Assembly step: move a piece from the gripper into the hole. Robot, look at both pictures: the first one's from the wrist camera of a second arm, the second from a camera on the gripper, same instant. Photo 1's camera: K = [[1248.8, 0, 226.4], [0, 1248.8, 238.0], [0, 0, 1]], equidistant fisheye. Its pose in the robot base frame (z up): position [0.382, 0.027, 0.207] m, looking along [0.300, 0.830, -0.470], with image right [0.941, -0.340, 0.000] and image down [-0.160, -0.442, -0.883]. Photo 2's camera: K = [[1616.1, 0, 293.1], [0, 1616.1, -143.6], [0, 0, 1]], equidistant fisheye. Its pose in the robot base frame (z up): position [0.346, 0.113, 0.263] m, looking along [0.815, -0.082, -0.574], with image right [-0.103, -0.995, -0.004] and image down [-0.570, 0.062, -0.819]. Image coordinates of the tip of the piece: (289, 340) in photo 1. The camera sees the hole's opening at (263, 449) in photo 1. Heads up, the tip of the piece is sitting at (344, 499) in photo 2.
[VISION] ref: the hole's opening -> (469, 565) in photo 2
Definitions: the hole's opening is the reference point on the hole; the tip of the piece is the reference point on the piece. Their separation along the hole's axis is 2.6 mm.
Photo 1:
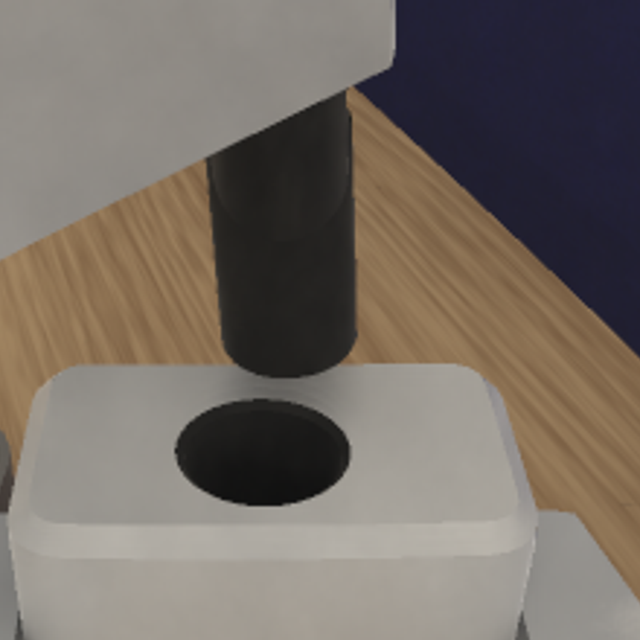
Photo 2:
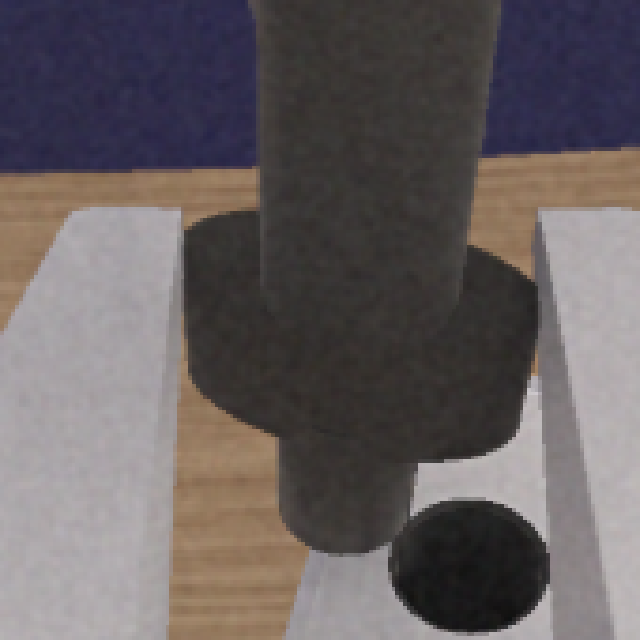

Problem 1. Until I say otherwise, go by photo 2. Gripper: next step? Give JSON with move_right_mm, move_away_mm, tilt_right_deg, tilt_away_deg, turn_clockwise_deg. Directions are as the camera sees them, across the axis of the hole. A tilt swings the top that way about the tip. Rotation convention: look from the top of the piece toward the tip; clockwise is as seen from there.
{"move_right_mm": 10.2, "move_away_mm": -3.5, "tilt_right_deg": -1, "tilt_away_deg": 4, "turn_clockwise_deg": 0}
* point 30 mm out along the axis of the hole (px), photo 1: (270, 51)
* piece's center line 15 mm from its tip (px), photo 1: (280, 167)
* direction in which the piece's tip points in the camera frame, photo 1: [0.07, 0.87, 0.50]
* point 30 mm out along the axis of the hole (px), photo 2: (507, 331)
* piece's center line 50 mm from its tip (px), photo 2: (374, 63)
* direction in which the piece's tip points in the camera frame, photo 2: [-0.01, 0.77, 0.63]
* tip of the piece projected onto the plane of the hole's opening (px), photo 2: (343, 516)
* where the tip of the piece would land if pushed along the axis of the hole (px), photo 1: (288, 368)
